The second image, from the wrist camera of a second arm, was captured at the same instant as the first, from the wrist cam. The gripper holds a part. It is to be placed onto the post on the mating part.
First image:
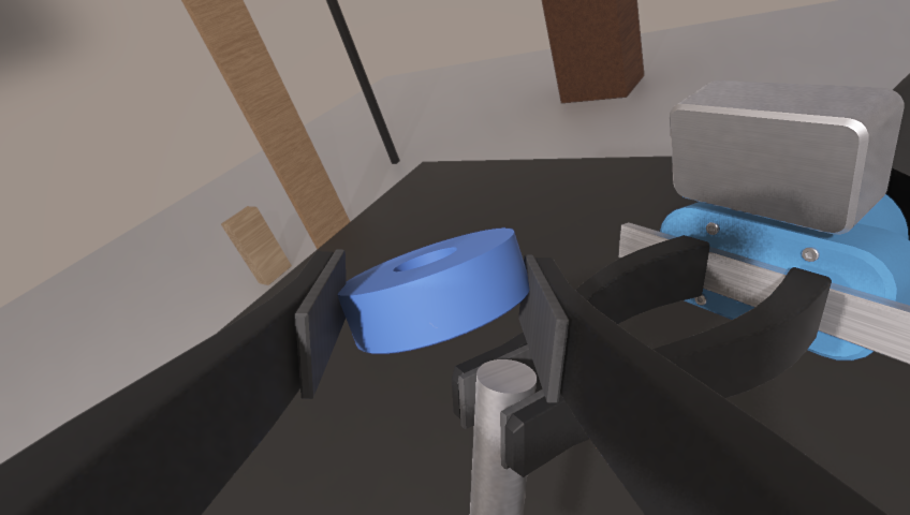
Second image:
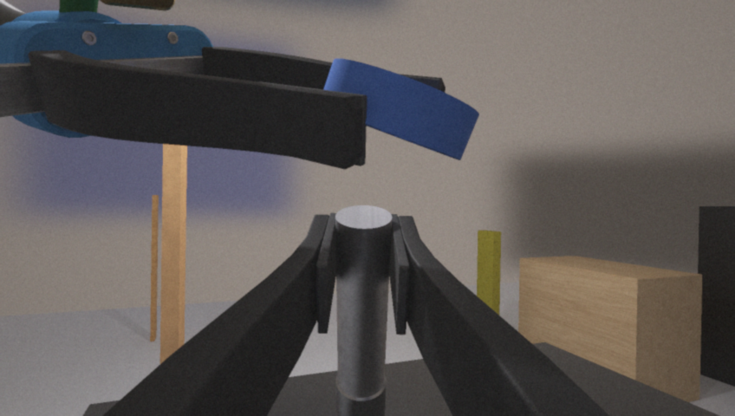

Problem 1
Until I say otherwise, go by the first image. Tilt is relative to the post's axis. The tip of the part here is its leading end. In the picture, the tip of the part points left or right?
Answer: right
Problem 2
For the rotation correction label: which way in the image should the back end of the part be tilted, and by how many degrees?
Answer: Right, 21°
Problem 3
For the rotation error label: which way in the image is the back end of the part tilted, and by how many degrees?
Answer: Left, 21°
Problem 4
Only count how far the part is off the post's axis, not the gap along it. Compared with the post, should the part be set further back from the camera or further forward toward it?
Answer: Further back
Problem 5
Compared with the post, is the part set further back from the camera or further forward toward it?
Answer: Further forward
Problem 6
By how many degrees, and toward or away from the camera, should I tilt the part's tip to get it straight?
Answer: 9 degrees, away from the camera.
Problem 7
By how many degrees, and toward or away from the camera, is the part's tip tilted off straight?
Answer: 9 degrees, toward the camera.
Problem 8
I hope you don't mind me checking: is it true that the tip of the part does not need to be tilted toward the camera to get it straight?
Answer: Yes
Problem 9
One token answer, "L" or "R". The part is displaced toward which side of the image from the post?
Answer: L
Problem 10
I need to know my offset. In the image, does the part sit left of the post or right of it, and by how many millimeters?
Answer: Left of it, 15.6 mm
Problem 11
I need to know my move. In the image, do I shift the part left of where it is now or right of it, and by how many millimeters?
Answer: Right of it, 15.6 mm
